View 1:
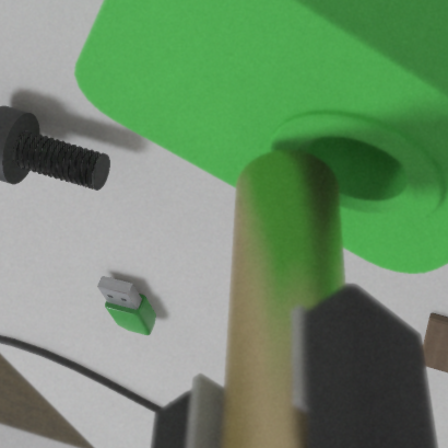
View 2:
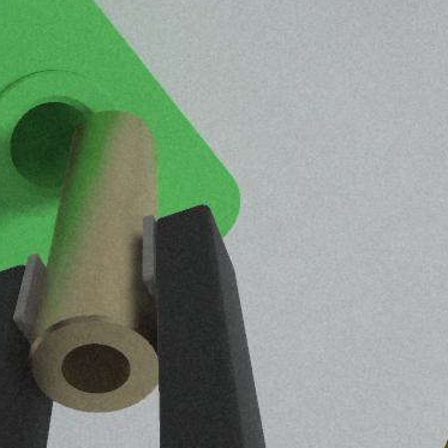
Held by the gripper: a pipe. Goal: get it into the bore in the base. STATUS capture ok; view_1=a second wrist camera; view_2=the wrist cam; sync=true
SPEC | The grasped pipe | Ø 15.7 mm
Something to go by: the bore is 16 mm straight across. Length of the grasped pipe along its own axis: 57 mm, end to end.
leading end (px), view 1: [287, 192]
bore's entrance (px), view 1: [353, 176]
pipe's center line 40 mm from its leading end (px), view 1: [288, 400]
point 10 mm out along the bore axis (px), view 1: [333, 232]
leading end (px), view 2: [114, 150]
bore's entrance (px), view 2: [56, 148]
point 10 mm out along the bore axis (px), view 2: [74, 162]
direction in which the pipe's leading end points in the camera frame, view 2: [-0.04, -0.59, 0.81]
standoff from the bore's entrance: 3.7 mm
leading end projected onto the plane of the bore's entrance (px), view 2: [106, 145]
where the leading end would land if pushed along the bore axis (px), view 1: [294, 172]

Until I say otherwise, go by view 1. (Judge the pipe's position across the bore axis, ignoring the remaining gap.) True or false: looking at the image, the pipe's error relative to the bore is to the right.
False

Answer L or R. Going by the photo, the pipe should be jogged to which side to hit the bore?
R

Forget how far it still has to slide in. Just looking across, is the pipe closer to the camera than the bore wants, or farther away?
farther away

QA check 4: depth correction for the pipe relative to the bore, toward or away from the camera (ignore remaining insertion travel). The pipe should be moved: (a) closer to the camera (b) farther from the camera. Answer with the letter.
a

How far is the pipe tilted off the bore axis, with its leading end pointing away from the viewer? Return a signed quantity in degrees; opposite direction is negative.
23

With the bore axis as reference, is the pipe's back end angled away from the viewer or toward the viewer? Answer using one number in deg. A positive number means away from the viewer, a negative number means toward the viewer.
-23

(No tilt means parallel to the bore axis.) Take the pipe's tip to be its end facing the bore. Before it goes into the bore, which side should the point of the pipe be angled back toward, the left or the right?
It should be angled back toward the right.

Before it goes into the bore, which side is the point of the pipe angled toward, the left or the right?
It's angled toward the left.
